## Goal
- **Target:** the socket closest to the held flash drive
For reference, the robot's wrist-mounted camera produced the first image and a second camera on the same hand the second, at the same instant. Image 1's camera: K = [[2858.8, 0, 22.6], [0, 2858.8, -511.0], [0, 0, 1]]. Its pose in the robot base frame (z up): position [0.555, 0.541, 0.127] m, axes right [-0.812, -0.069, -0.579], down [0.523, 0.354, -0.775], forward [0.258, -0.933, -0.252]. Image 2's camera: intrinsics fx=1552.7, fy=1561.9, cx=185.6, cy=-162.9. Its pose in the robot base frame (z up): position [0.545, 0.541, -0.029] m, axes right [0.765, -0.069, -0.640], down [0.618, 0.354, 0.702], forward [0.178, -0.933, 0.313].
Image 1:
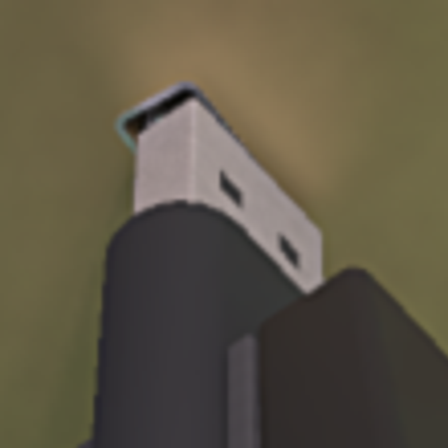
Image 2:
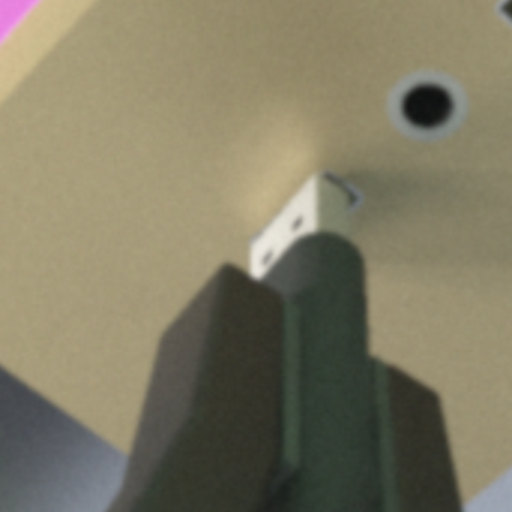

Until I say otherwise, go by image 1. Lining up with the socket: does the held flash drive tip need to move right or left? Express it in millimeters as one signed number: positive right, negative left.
-1

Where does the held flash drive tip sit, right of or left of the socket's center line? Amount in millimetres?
Right, 1 mm

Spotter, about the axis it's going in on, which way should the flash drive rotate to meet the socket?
Clockwise

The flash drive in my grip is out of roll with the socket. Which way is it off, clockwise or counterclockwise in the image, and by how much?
Counterclockwise, by 5°.

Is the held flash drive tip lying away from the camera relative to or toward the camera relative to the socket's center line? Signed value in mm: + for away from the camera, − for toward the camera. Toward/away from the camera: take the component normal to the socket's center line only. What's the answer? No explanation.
0

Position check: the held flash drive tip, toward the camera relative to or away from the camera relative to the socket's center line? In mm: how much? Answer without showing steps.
0 mm
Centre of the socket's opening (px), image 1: (212, 179)
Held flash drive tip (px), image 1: (229, 184)
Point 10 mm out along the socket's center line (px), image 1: (211, 281)
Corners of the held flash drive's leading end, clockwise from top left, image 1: (135, 135), (194, 94), (323, 232), (263, 271)
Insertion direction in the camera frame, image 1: [0.07, -0.35, 0.93]
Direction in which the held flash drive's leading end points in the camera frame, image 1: [0.07, -0.35, 0.94]
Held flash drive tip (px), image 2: (300, 219)
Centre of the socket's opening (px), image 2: (306, 220)
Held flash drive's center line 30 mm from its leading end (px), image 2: (297, 413)
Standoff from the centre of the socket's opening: 1 mm
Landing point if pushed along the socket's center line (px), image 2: (300, 213)
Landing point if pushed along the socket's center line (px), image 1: (229, 173)
